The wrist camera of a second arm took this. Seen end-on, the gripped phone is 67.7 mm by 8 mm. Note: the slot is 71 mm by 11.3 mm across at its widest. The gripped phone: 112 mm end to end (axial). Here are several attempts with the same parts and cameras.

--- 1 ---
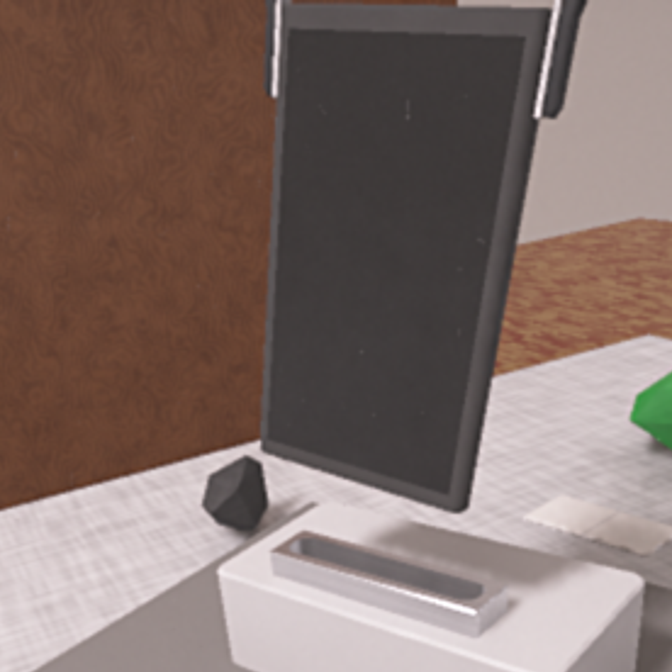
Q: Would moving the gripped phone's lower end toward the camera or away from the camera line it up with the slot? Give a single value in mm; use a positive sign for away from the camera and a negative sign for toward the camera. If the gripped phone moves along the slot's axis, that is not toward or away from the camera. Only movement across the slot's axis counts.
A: 9
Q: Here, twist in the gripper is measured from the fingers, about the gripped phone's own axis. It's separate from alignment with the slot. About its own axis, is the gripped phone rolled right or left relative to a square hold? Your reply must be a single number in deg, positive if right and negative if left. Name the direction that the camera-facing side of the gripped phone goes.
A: 0
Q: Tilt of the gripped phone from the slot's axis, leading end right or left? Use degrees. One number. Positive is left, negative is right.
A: 10
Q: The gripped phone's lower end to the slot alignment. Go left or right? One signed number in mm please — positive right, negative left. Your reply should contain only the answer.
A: 5
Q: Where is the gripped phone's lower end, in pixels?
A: [358, 478]
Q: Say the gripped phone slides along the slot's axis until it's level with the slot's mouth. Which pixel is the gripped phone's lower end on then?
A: [365, 581]

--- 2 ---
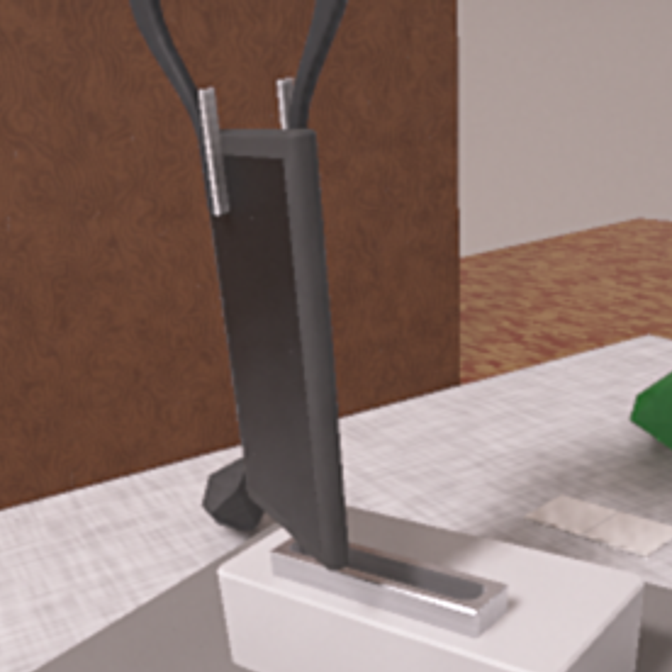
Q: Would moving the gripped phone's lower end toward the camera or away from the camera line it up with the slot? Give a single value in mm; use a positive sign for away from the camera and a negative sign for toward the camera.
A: -10
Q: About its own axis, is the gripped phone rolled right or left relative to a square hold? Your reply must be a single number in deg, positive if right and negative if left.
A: -27
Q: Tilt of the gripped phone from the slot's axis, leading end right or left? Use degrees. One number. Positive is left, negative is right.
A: 0
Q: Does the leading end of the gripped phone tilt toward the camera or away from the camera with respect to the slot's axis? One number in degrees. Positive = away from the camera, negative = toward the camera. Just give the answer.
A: 0
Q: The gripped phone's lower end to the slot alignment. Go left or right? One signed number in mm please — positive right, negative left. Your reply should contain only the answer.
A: 26
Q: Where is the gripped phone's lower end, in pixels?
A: [295, 527]
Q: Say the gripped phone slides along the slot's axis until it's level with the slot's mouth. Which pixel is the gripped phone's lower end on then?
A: [298, 559]

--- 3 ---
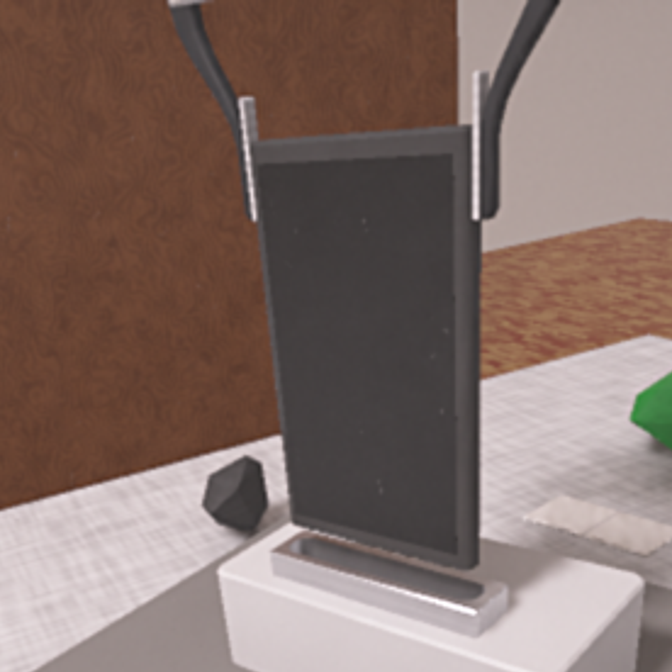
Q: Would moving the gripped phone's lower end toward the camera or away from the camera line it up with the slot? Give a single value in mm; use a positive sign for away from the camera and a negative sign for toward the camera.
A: 0
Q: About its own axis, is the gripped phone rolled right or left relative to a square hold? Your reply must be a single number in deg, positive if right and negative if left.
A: 0
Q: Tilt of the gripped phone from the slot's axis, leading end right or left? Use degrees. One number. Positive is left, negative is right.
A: 0
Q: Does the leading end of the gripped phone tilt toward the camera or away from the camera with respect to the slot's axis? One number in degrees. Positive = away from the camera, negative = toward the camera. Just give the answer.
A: 0
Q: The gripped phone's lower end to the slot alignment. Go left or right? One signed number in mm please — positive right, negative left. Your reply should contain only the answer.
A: 0
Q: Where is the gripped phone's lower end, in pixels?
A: [379, 542]
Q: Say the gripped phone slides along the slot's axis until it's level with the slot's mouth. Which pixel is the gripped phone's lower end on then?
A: [380, 566]

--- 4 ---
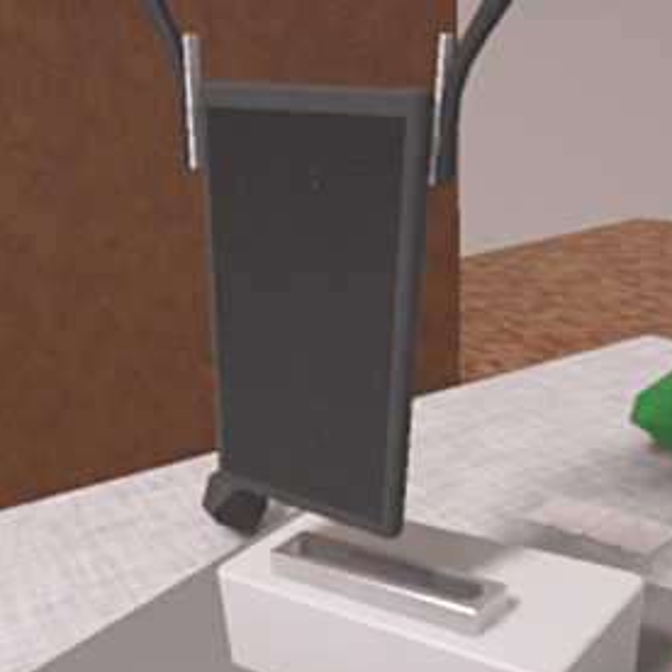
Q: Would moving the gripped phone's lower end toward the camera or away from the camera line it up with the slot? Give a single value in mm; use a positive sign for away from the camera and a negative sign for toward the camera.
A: -6
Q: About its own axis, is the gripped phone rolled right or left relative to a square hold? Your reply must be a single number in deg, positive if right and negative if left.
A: -6
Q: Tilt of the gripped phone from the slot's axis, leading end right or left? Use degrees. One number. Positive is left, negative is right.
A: 6
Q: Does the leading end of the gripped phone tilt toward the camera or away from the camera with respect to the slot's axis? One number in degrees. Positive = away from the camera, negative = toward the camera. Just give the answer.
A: 3
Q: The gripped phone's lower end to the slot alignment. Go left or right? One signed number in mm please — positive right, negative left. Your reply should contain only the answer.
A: 22
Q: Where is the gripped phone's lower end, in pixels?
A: [306, 505]
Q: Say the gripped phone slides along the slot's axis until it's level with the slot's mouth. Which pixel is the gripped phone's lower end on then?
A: [312, 563]
